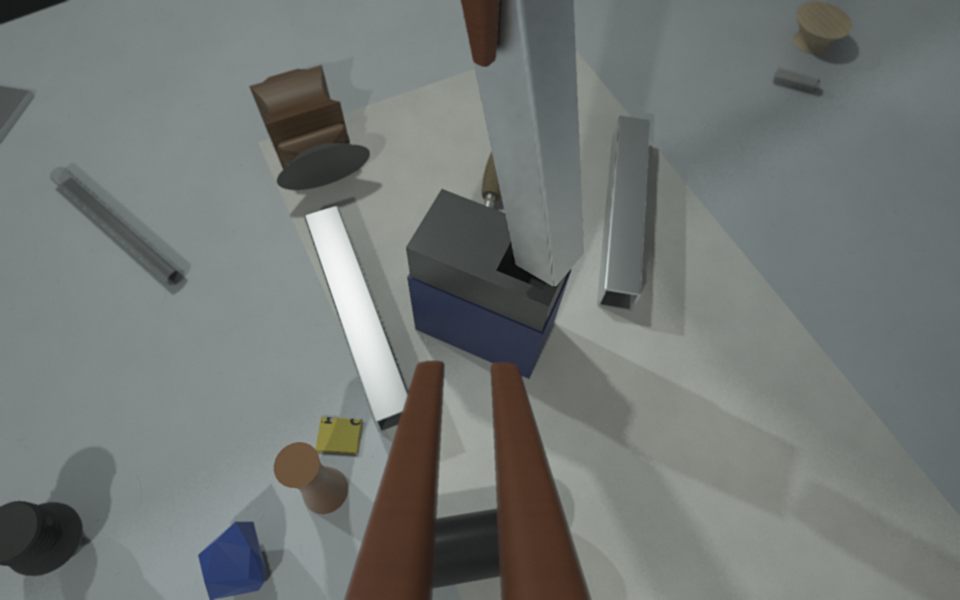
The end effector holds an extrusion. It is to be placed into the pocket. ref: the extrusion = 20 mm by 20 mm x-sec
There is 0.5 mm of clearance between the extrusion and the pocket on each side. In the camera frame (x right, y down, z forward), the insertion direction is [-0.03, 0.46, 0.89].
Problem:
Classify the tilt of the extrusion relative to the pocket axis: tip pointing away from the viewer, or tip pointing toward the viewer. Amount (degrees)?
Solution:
1° toward
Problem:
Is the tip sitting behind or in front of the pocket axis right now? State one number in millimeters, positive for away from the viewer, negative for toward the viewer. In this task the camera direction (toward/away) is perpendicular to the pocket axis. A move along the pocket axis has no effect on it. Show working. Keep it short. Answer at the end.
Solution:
Tip at (549, 257), pocket at (529, 260)
Gap along the axis ≈ 14.4 mm
Pushed straight in, it lands at (544, 275)
Its miss has a component of 11.5 px toward the viewer
Scale that way ≈ 2.06 px/mm
Offset = 11.5 / 2.06 = 5.6 mm
Answer: -5.6
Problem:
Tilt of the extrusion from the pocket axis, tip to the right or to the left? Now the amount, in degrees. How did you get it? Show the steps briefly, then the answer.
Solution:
Tip at (549, 257)
50 mm back along its center line: (538, 168)
If it were straight, that would be at (570, 175)
The difference has a component of 32.9 px to the left
At about 3.13 px/mm, that's 32.9 / 3.13 = 10.5 mm
Its back end leans asin(10.5 / 50) = 12° that way, so its tip points to the right
Answer: 12° right
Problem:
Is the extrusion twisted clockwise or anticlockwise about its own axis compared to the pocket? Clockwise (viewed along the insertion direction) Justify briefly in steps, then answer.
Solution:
Across its tip, its midline runs from (529, 246) to (570, 269)
Matched to the pocket, that would run from (526, 251) to (573, 264)
So it's rolled about 15° clockwise
Answer: clockwise
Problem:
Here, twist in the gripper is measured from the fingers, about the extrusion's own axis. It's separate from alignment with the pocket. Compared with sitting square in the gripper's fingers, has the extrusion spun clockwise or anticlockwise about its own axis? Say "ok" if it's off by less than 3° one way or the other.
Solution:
ok
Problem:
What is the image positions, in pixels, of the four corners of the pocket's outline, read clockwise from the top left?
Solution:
(515, 232), (561, 250), (543, 289), (495, 270)
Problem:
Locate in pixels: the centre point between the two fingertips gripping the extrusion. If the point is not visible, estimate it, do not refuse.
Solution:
(518, 33)
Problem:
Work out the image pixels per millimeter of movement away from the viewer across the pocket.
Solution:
2.0
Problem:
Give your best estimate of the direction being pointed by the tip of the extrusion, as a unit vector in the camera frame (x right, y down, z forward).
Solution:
[0.17, 0.52, 0.84]
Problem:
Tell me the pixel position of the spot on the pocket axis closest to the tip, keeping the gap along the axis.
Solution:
(532, 241)
